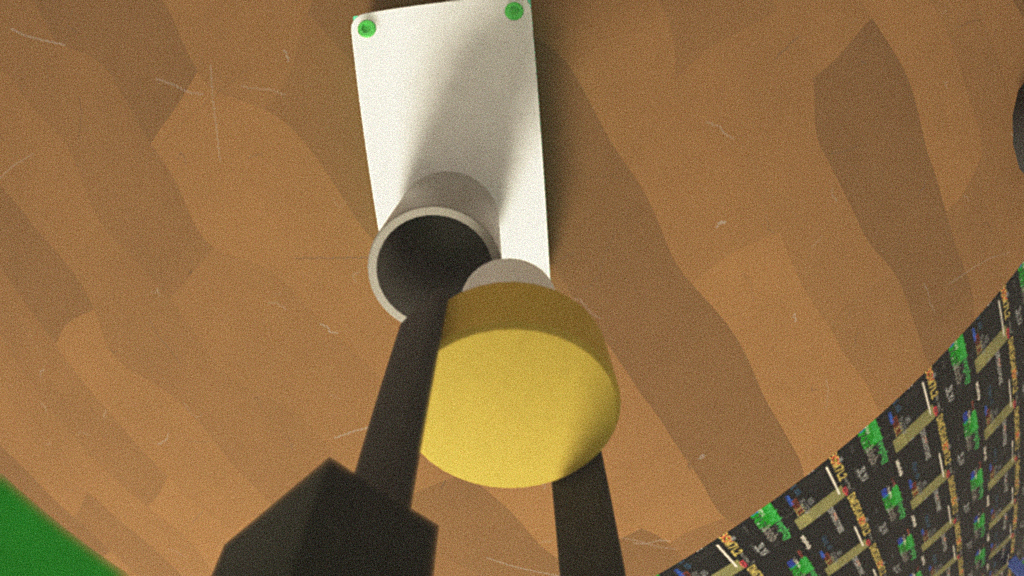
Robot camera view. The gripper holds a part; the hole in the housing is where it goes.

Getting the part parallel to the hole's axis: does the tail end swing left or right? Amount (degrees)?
1 deg right

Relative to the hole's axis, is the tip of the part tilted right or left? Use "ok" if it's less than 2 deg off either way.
ok

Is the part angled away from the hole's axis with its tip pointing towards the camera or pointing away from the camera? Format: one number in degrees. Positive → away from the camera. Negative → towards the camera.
-4

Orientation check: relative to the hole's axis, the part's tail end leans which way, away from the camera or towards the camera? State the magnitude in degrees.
4 deg away

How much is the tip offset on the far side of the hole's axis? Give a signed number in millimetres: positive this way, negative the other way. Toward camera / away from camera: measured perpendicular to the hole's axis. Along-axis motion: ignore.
6

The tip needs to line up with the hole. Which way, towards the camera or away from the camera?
towards

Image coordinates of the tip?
(508, 301)

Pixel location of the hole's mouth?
(434, 272)

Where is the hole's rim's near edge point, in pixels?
(436, 215)

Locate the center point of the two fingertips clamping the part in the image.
(503, 374)

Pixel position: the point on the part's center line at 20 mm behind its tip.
(509, 343)

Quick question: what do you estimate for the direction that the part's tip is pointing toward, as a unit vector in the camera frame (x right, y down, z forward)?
[0.00, -0.46, 0.89]

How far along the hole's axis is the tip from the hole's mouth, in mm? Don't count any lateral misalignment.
1 mm

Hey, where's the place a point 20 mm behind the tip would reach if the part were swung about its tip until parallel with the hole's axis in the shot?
(512, 338)

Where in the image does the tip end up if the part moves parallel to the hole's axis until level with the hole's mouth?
(508, 299)

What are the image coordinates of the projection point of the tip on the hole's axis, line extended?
(433, 273)
